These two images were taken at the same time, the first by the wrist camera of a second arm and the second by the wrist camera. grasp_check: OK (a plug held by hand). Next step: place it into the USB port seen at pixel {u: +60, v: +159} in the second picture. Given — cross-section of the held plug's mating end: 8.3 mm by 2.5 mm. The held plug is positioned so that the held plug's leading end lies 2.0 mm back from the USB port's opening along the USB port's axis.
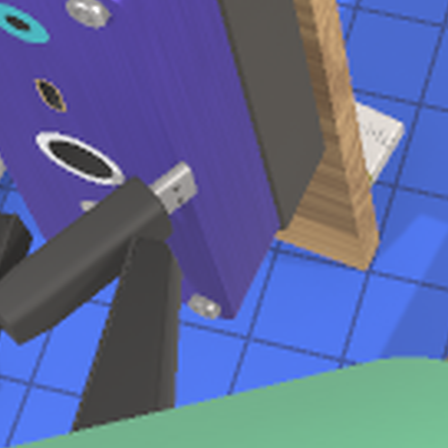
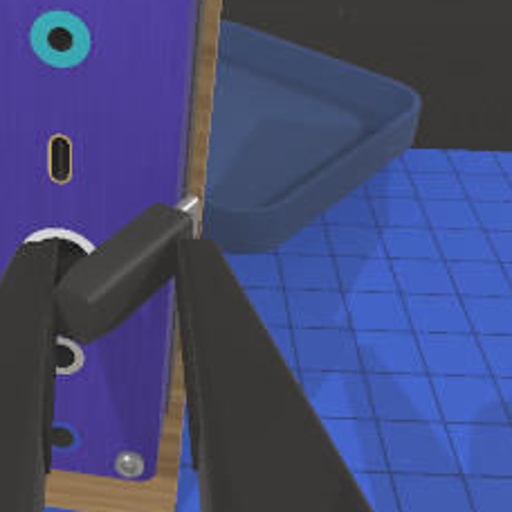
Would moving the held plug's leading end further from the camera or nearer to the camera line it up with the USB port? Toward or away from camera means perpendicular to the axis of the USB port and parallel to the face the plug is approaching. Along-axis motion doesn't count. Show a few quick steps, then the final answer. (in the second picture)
The second picture: tip at (192, 215), USB port at (60, 159)
The first picture: tip at (190, 176), USB port at (51, 95)
Let g be the gap along the axis, d the offset away from the second picture's camera, and s the offset to the right in the second picture
s ≈ 24.7 mm
In the second picture it looks 0.8 mm out along the axis: 0.55 g + 0.83 d - 0.11 s = 0.8
In the first picture it looks 0.9 mm out along the axis: 0.94 g + 0.33 d - 0.08 s = 0.9
Solving: g = 2.0 mm, d = 2.9 mm
Final answer: Nearer
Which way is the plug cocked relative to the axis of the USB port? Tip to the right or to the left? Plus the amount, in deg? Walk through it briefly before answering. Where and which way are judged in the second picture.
Tip at (192, 215)
30 mm back along its center line: (95, 296)
If it were straight, that would be at (174, 327)
The difference has a component of 84.4 px to the left
At about 6.67 px/mm, that's 84.4 / 6.67 = 12.7 mm
Its rear end leans asin(12.7 / 30) = 25° that way, so its tip points to the right
Final answer: Right, 25°
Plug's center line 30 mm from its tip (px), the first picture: (34, 297)
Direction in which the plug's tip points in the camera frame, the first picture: [0.73, -0.58, 0.35]
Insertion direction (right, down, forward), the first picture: [0.38, -0.82, 0.43]
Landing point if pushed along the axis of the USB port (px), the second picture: (193, 209)
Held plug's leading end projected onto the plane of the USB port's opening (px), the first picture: (195, 165)
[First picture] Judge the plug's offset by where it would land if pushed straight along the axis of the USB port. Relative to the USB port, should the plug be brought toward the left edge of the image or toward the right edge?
It should be brought toward the left edge.
